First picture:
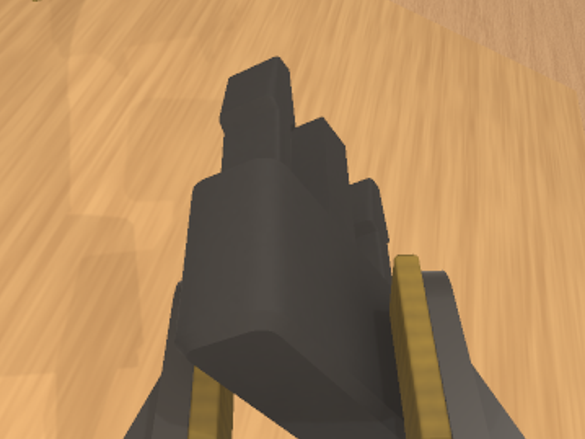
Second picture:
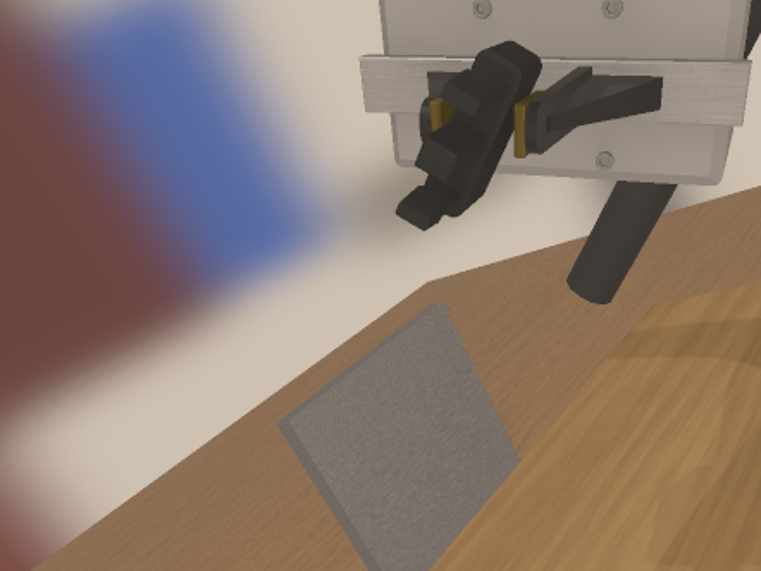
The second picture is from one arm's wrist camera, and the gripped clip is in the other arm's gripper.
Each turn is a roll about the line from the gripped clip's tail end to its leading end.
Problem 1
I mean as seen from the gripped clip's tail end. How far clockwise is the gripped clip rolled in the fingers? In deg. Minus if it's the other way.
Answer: -27

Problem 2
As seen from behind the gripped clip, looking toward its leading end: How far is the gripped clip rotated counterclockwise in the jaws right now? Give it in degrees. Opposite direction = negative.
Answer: +27

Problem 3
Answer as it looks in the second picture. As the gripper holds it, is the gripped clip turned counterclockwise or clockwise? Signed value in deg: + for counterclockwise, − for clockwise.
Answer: -27

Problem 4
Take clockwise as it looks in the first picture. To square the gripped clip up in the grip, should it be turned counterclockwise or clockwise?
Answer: Clockwise
